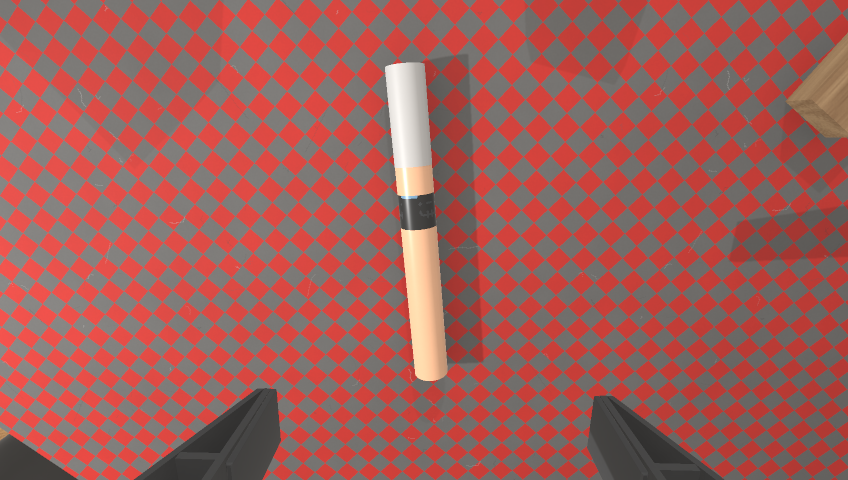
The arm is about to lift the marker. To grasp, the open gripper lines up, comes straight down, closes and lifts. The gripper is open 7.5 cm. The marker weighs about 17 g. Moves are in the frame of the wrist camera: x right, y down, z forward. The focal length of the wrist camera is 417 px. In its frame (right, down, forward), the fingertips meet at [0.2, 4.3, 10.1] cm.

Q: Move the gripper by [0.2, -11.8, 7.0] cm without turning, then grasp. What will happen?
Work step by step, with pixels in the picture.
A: Open fingertips: [342, 54] and [525, 57]
Their height above the table: 0.5 cm
Way in: clear.
The fingers overlap it by 1.1 cm from their tips.
Width at the pads: 1.5 cm
Once gripped, the pads press on it head-on.
Weight: about 17 g
Center of mass: [419, 232], 6.9 cm horizontally from the middle of where it's gripped
The pads can hold that.
Answer: It's held firmly, and lifts cleanly.
